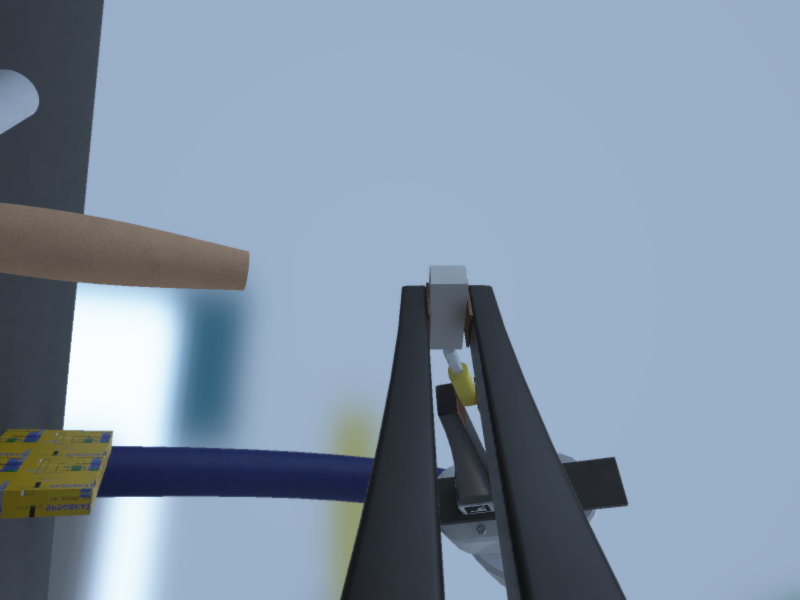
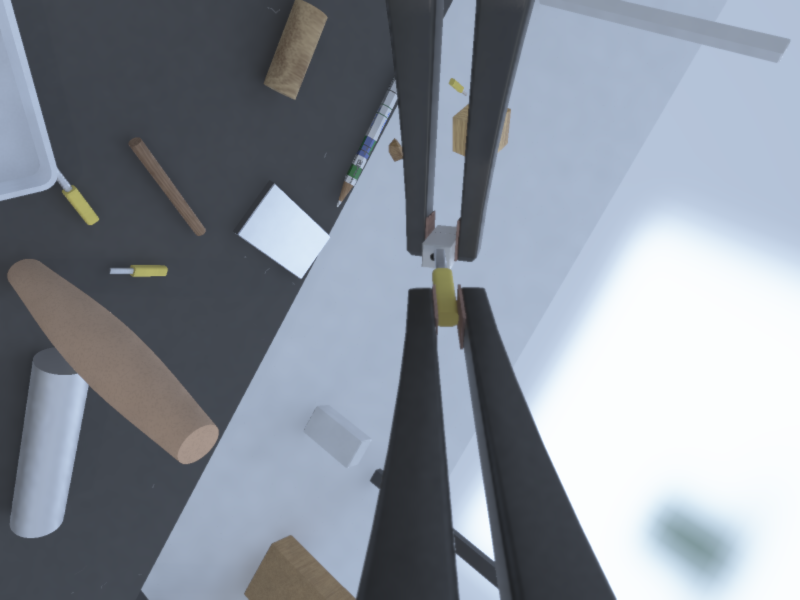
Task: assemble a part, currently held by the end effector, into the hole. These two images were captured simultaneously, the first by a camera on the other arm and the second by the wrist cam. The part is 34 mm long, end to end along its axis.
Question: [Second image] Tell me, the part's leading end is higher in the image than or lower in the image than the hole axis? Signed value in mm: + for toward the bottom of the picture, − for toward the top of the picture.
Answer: -2.6
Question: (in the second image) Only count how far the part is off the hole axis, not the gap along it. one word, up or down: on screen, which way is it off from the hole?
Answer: up
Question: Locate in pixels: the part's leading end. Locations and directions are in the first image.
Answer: [448, 350]
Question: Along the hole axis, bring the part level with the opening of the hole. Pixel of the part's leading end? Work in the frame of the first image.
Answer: [449, 346]
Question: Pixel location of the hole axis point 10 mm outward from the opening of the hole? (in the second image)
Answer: [429, 267]
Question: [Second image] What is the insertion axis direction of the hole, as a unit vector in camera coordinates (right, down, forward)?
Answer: [0.28, -0.39, 0.88]
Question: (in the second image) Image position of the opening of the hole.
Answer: [436, 257]
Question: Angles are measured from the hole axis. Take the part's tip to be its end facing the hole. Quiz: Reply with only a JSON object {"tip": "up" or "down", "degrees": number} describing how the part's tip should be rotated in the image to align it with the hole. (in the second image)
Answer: {"tip": "down", "degrees": 14}
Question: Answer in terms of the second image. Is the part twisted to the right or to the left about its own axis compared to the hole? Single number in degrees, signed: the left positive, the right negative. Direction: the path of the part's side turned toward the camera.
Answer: 0
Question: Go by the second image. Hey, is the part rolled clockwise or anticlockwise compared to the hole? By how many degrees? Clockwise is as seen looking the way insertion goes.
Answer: 0 degrees
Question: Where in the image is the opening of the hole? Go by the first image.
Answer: [444, 340]
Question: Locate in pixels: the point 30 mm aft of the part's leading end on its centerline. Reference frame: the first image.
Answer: [467, 393]
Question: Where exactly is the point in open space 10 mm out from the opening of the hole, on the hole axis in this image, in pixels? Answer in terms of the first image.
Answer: [442, 364]
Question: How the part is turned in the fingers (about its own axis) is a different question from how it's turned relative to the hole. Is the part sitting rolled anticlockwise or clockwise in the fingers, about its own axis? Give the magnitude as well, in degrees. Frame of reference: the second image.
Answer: 0 degrees
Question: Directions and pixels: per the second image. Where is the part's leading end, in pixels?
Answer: [439, 251]
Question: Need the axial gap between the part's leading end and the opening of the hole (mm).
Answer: 1.4 mm
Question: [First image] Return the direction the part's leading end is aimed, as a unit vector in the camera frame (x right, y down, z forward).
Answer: [-0.28, -0.56, -0.78]
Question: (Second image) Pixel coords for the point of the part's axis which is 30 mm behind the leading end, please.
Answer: [446, 310]
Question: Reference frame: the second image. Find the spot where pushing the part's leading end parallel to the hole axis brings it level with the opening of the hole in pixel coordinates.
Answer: [440, 250]
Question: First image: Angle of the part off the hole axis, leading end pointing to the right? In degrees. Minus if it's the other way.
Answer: -14
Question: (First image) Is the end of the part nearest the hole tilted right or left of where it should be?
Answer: left
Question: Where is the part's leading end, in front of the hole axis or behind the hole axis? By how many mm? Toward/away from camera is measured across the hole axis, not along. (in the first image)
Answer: In front, 2.4 mm
